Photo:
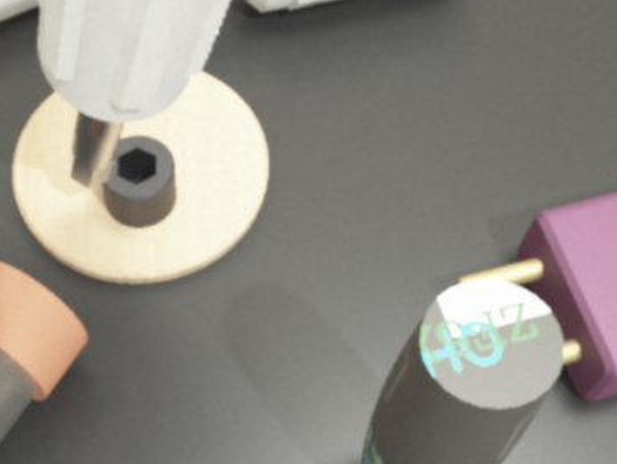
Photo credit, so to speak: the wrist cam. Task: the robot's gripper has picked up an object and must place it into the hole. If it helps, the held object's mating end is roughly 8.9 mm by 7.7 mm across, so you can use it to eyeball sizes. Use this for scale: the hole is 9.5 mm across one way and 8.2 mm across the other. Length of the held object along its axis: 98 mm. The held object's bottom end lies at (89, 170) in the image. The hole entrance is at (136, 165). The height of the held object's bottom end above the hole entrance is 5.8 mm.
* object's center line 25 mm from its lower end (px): (102, 112)
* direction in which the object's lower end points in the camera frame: [-0.16, 0.18, 0.97]
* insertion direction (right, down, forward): [0.05, 0.35, 0.93]
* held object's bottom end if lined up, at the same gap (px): (134, 149)
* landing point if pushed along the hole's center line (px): (92, 186)
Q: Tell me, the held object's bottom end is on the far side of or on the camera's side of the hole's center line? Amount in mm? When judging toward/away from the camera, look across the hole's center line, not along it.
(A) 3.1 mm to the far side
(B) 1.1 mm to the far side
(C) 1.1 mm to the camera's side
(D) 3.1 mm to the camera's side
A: D
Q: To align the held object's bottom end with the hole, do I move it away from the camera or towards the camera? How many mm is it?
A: 3.1 mm away
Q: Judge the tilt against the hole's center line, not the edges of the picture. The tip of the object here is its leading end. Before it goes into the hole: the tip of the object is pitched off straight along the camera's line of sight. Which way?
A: Away from the lens
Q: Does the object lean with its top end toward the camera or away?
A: toward
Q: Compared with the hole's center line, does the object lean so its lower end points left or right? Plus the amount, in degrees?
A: 11° left
